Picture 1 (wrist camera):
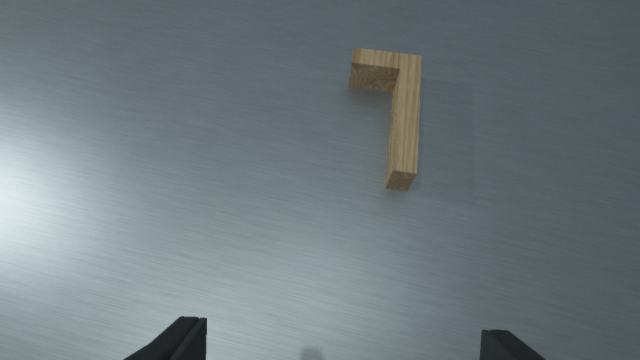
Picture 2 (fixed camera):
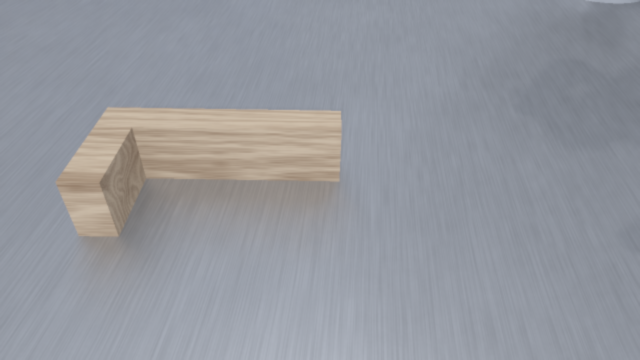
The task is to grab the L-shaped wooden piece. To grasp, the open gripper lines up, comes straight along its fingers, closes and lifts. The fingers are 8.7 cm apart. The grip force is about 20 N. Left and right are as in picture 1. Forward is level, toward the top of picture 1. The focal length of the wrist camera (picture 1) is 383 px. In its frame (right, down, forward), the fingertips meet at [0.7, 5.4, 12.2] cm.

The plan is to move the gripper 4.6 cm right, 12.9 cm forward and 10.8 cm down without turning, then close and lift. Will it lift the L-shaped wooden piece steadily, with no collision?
Yes.

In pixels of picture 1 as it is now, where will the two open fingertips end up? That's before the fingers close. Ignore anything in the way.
[330, 158] and [450, 163]

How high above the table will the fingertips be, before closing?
1.3 cm

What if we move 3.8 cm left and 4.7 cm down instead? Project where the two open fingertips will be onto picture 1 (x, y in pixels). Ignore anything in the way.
[144, 349] and [348, 358]

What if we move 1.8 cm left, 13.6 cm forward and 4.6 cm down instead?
[226, 95] and [375, 102]

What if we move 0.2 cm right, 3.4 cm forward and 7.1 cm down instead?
[251, 280] and [416, 287]

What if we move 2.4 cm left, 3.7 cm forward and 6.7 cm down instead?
[201, 273] and [369, 280]

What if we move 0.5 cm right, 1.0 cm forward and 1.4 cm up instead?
[216, 302] and [506, 315]

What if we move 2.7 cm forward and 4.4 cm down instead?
[238, 284] and [430, 293]

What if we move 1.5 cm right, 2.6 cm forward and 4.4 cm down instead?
[271, 286] and [462, 294]
